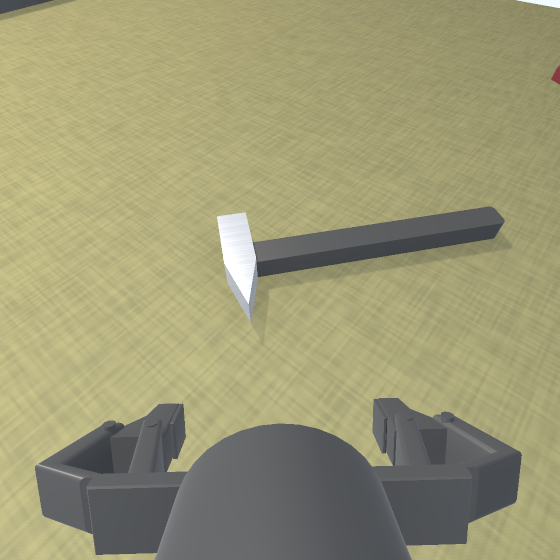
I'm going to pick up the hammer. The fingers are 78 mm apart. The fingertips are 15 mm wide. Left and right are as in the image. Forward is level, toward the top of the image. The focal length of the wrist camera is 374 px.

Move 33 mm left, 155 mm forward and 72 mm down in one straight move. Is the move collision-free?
No

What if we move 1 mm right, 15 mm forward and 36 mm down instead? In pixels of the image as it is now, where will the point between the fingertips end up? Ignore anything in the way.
(281, 412)

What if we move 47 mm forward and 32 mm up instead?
(278, 281)
